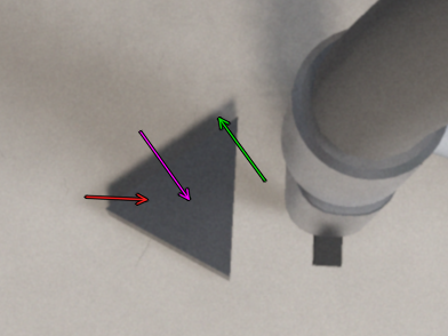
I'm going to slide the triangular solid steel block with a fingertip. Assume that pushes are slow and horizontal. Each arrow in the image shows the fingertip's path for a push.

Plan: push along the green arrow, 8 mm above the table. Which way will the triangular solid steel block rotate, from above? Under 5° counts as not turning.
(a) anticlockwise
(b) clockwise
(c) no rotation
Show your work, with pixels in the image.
The push goes from (264, 180) to (219, 118).
In the image, it goes mostly up.
The center of mass is at (191, 203).
The push's line passes right of the center of mass.
Pushing up, right of the center of mass, turns it counterclockwise.
Answer: a
